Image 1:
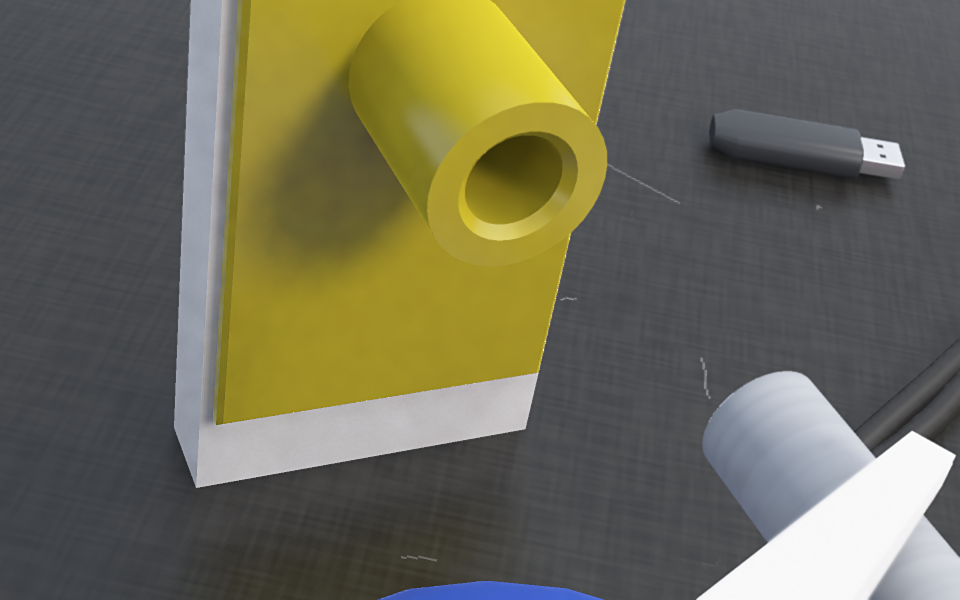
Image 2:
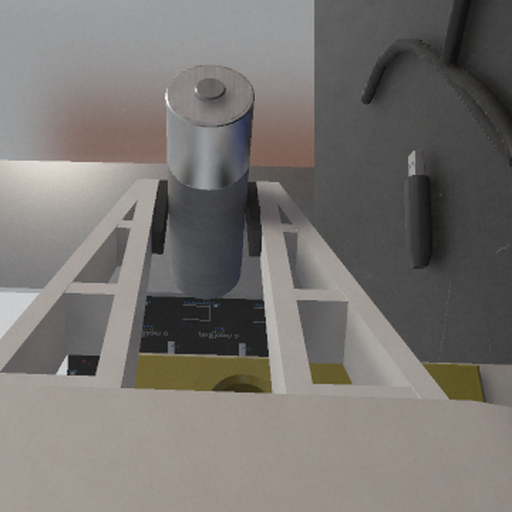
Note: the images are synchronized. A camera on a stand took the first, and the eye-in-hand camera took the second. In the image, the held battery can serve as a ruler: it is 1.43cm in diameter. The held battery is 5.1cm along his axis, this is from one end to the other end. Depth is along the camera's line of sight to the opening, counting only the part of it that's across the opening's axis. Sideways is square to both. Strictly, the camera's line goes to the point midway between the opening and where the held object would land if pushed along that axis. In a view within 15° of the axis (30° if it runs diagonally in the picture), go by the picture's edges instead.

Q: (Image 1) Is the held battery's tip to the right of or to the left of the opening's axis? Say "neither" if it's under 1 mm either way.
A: right

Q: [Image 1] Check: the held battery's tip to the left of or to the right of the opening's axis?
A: right

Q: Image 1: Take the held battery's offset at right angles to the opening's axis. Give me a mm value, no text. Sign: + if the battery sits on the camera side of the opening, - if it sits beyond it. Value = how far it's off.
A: 8.1

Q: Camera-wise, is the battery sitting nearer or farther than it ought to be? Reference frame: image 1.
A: nearer

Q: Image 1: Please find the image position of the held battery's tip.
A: [757, 418]

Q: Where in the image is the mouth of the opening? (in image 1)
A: [518, 187]

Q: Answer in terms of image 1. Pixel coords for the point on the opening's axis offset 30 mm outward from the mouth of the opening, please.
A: [612, 316]

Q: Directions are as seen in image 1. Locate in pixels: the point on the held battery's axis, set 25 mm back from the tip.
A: [887, 585]

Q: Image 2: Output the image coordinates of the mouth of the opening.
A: [244, 408]

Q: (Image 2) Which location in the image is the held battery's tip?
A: [205, 269]

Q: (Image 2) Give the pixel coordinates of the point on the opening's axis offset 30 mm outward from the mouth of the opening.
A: [249, 348]

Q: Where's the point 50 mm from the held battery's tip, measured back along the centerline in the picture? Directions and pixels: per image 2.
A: [210, 93]

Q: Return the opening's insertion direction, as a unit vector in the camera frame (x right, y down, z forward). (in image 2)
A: [0.03, 0.66, 0.75]

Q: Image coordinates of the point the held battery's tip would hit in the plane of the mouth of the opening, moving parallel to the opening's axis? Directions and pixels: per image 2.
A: [202, 407]

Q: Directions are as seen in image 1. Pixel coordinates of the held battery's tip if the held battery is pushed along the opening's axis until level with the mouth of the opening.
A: [530, 125]
